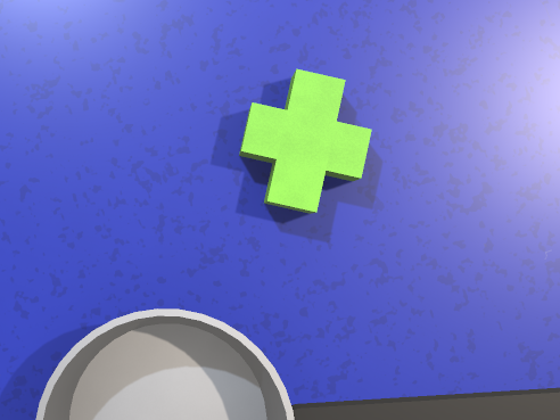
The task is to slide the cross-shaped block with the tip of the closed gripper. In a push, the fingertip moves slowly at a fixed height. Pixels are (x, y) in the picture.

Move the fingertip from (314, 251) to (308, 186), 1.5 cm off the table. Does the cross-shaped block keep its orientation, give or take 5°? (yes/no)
yes
